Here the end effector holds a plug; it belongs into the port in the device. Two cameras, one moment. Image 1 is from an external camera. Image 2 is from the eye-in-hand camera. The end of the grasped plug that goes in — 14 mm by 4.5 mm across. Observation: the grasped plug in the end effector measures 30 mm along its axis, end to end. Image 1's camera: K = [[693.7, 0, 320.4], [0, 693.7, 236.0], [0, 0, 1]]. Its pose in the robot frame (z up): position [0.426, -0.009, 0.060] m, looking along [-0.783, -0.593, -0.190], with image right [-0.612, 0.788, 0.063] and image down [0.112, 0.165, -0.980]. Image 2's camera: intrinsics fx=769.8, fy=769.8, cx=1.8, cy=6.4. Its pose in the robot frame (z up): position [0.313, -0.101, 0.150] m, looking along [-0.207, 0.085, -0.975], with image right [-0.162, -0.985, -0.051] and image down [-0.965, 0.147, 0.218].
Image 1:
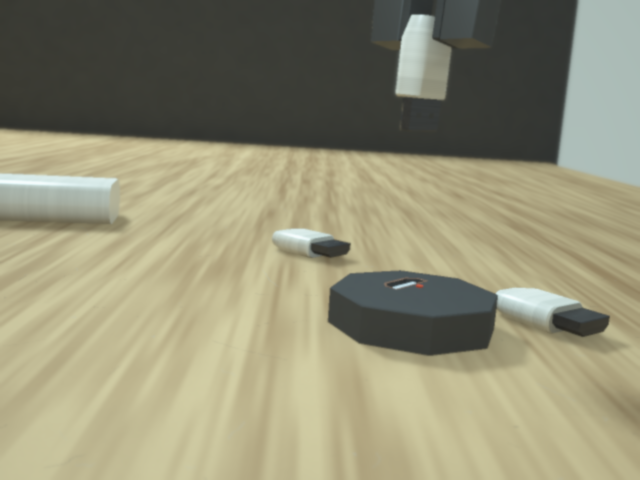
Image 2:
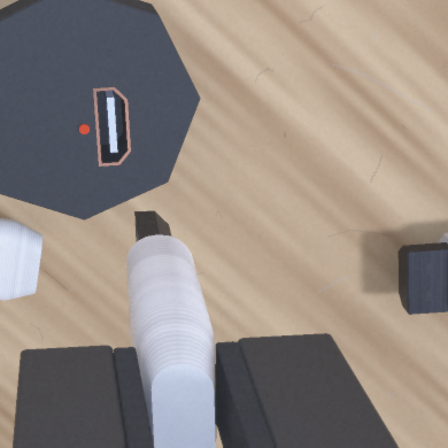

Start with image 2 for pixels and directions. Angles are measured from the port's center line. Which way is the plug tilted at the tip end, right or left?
Right

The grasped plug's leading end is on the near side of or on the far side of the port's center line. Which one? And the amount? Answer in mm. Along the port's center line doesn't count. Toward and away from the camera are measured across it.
Far side, 2.3 mm

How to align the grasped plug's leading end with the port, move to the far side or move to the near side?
Near side
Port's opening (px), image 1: (403, 282)
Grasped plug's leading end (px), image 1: (416, 130)
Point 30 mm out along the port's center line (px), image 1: (413, 178)
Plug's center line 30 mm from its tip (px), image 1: (429, 18)
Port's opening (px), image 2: (112, 126)
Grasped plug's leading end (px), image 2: (153, 257)
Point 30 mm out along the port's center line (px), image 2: (130, 199)
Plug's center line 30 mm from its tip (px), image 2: (183, 419)
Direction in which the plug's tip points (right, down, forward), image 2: [0.09, -0.22, 0.97]
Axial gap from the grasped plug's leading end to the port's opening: 43.3 mm
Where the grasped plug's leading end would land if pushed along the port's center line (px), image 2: (121, 136)
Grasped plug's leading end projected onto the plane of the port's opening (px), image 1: (403, 280)

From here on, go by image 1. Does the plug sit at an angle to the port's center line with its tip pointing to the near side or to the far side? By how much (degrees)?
Far side, 1°
